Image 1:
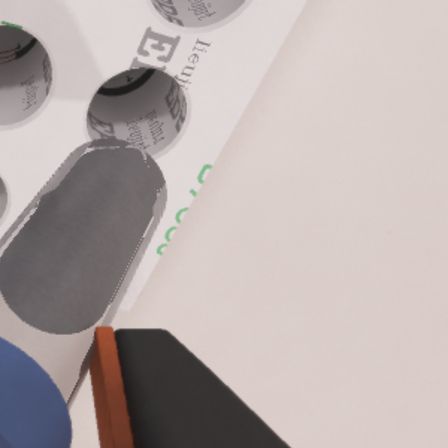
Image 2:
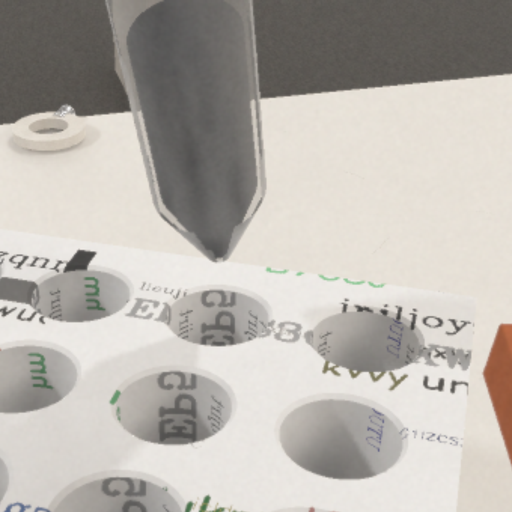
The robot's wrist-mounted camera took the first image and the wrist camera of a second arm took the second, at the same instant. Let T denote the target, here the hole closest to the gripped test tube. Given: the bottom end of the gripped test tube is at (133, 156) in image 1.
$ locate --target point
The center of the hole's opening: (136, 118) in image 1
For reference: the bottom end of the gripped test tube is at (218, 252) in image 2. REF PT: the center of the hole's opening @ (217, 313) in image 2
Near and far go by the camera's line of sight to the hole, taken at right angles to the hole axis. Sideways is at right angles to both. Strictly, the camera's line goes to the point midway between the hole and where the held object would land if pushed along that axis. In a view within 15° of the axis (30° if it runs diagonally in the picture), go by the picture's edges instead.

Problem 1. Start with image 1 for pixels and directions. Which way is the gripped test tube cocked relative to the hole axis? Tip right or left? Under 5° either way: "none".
Right
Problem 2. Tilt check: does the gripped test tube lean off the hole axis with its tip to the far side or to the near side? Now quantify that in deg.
Far side, 15°
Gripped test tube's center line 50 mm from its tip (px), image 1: (51, 285)
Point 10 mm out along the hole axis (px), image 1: (143, 142)
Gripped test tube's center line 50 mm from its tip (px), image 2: (184, 32)
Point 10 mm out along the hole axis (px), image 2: (218, 270)
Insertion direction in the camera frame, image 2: [0.02, 0.80, 0.59]
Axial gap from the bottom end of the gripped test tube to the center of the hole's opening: 15.6 mm
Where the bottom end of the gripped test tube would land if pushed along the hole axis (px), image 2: (217, 321)
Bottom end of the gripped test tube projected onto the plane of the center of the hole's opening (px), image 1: (122, 118)
